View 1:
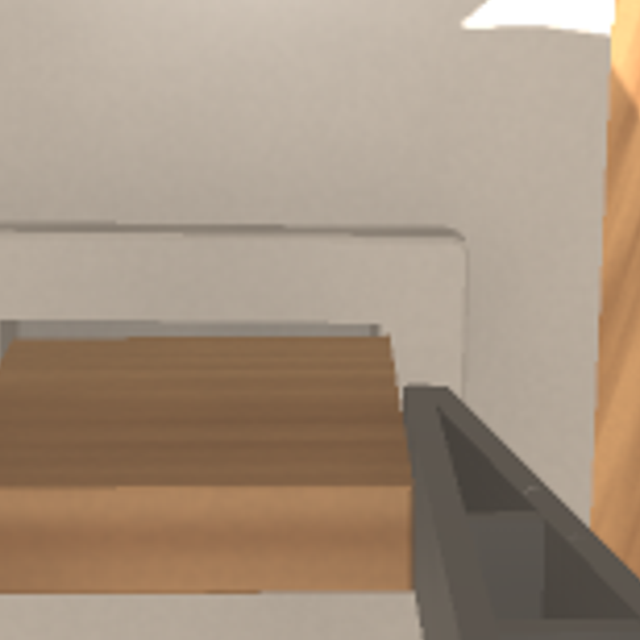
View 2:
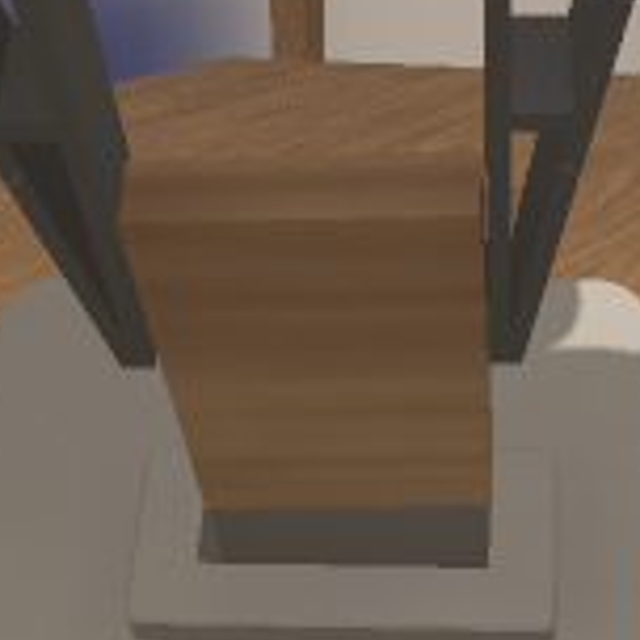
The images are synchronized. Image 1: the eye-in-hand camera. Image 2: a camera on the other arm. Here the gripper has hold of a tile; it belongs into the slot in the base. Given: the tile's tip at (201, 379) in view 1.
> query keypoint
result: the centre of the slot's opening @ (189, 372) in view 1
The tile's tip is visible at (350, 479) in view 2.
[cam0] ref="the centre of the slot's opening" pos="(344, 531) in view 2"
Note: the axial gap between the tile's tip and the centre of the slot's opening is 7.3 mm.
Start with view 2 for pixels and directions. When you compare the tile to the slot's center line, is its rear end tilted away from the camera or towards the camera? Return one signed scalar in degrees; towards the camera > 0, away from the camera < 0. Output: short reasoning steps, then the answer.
If it were straight, the tile would be seen about 33° from end-on
It's seen about 33° from end-on
Its rear end leans 33 - 33 = 0°
=> 0
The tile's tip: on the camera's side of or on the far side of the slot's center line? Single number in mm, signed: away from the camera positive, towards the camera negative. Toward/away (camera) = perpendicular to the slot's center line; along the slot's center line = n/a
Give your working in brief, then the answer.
View 2: tip at (350, 479), slot at (344, 531)
View 1: tip at (201, 379), slot at (189, 372)
Let g be the gap along the axis, d the offset away from view 2's camera, and s the offset to the right in view 2
s ≈ 1.2 mm
In view 2 it looks 4.6 mm out along the axis: 0.51 g + 0.86 d - 0.01 s = 4.6
In view 1 it looks 0.4 mm out along the axis: 0.22 g - 0.93 d - 0.28 s = 0.4
Solving: g = 7.4 mm, d = 1.0 mm
=> 1.0
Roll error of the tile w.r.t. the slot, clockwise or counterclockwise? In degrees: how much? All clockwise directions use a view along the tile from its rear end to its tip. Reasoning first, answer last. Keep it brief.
Across its tip, its midline runs from (208, 481) to (493, 477)
Matched to the slot, that would run from (209, 478) to (493, 480)
So it's rolled about 1° counterclockwise
=> counterclockwise, 1 degree
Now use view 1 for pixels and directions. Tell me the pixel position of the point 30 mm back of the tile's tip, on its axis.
(182, 494)
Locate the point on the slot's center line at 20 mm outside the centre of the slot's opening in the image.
(181, 439)
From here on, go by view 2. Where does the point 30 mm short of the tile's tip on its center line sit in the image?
(314, 271)
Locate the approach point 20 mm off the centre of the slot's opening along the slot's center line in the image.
(326, 411)
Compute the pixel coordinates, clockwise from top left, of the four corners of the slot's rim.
(204, 495), (490, 499), (488, 568), (196, 562)
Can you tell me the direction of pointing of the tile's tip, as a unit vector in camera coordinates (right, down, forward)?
[0.07, 0.52, 0.85]
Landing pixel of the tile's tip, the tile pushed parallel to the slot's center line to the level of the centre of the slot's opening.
(355, 520)
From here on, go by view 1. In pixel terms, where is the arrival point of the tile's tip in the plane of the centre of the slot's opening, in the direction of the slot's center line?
(203, 356)
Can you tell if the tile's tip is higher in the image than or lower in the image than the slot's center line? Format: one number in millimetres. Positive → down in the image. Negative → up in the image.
-1.1
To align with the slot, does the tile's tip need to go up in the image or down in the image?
down
